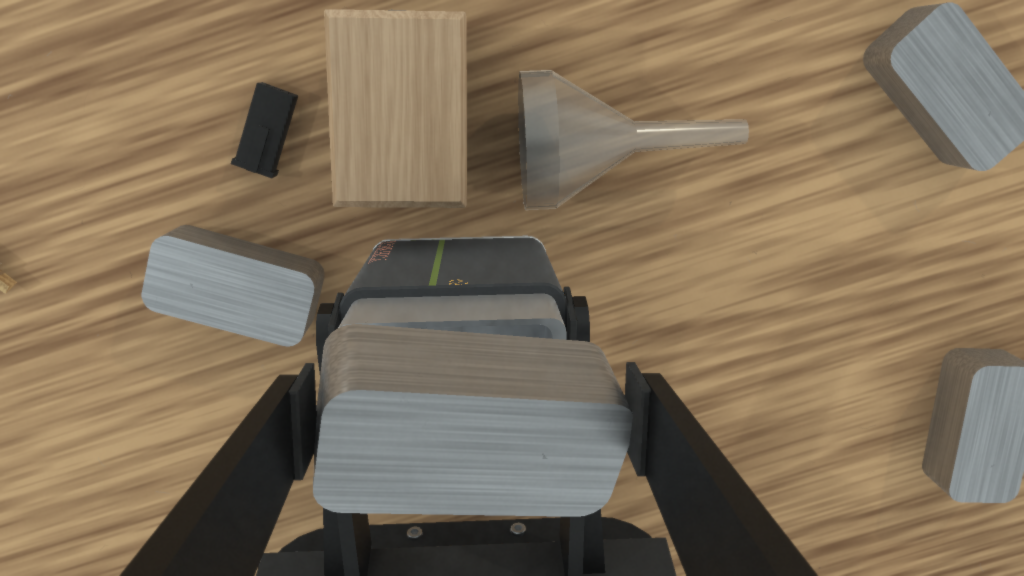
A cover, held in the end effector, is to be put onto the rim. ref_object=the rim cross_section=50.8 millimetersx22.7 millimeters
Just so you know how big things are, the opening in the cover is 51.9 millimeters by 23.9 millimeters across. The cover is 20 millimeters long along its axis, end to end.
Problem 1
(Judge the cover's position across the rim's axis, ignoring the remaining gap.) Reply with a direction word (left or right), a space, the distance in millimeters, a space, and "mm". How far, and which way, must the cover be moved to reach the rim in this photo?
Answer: left 2 mm
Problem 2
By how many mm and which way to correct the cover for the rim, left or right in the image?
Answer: 2 mm left
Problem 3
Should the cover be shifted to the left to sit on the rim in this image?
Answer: Yes
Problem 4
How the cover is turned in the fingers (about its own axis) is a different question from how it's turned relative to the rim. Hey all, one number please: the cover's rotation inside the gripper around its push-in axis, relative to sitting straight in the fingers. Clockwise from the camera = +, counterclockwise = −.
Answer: 10.6°
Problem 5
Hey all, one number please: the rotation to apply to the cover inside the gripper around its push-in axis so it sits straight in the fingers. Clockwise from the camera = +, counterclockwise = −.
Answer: -10.6°
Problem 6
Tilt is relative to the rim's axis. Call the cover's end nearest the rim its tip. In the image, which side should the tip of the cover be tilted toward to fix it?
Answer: Right
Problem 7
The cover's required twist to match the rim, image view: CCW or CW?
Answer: CCW
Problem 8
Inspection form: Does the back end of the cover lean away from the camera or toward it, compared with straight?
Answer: The back end leans 16.5° away from the camera.
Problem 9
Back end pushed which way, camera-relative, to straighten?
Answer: Toward the camera.
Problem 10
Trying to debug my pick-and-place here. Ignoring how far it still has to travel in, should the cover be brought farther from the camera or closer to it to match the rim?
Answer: Farther
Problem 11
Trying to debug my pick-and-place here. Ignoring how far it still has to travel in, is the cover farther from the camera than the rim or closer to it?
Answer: Closer
